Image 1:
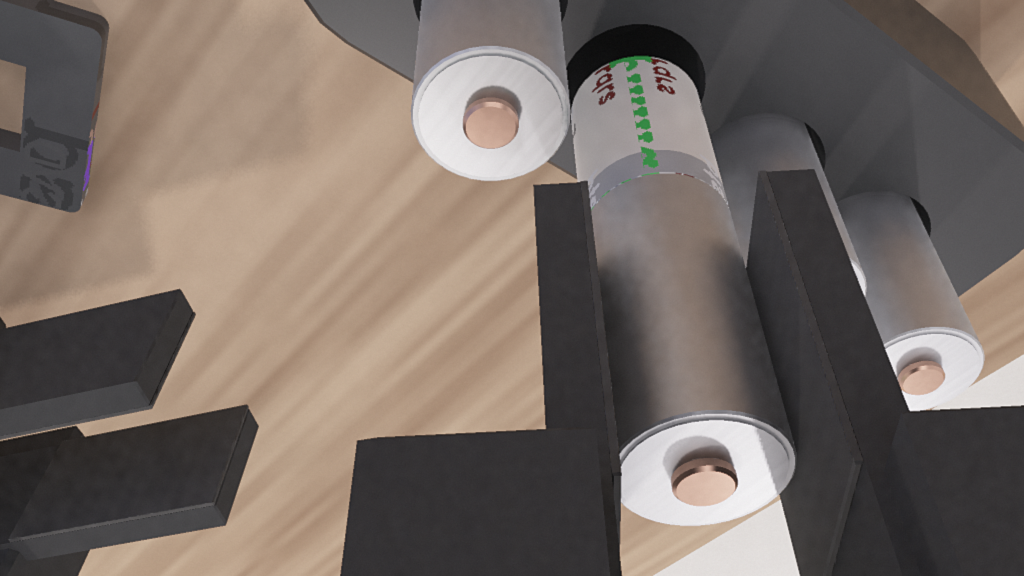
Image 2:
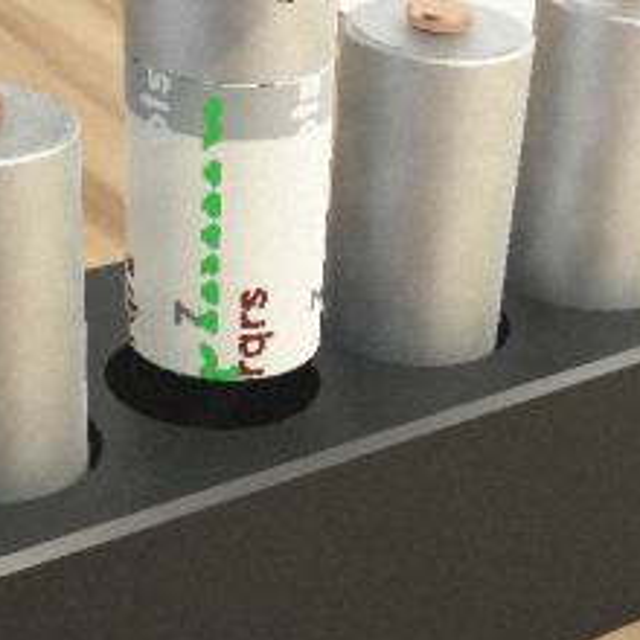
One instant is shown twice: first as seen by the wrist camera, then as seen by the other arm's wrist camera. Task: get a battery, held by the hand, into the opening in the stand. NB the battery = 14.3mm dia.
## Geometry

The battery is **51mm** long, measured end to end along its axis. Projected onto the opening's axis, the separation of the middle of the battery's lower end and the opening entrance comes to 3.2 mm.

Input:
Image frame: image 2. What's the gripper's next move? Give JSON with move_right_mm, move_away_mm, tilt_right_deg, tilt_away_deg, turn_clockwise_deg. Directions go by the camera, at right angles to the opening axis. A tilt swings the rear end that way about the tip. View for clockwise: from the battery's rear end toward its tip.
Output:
{"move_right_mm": -0.7, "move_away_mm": 0.3, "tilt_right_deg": 0, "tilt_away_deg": 0, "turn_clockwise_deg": 0}
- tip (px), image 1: (634, 111)
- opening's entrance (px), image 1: (632, 89)
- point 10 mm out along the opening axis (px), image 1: (642, 140)
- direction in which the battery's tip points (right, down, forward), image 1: [-0.02, -0.68, 0.73]
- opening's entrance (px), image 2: (213, 376)
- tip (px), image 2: (223, 339)
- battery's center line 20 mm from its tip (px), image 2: (229, 65)
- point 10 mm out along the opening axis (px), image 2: (216, 250)
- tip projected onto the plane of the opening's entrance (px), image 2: (222, 378)
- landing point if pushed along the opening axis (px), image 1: (631, 95)
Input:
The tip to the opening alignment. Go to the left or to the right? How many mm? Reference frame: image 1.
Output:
0 mm
